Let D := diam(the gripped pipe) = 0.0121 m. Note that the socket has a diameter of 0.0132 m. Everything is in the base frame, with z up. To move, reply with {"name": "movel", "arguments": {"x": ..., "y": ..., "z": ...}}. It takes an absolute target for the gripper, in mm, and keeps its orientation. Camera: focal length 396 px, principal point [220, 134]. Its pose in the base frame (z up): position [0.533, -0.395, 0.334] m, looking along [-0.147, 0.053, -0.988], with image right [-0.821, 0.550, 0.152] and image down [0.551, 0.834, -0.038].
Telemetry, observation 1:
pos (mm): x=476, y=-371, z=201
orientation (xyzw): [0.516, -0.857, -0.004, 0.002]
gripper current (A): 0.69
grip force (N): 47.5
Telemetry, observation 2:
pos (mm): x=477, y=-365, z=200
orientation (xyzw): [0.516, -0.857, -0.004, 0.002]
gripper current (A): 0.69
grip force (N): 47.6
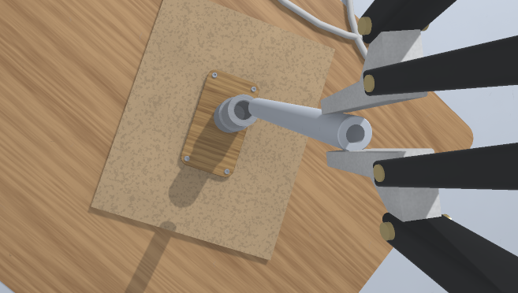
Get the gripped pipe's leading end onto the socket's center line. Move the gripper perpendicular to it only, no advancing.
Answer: {"name": "movel", "arguments": {"x": 480, "y": -368, "z": 200}}
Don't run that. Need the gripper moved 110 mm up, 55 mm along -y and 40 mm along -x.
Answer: {"name": "movel", "arguments": {"x": 437, "y": -420, "z": 310}}
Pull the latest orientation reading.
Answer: [0.516, -0.857, -0.004, 0.002]
